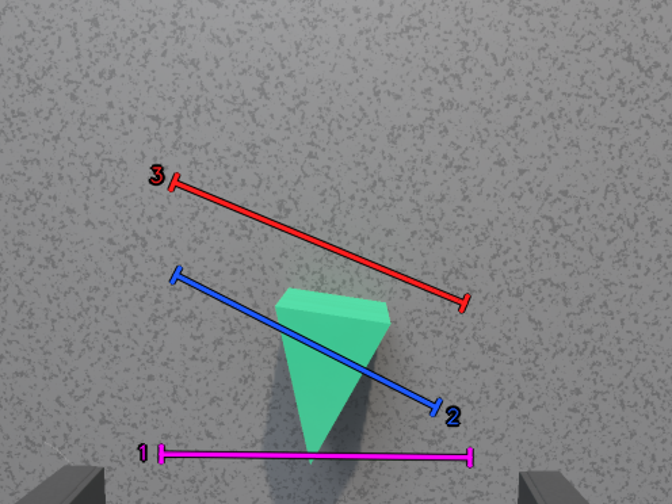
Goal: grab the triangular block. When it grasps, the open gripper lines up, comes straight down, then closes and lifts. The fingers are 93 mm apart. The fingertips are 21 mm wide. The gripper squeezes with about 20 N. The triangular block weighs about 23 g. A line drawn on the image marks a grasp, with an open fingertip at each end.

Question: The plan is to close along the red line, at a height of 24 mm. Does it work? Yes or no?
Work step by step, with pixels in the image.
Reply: Open fingertips: [174, 182] and [464, 303]
Way in: clear.
Between the pads: nothing. They close 2 mm to the side of it.
Answer: No
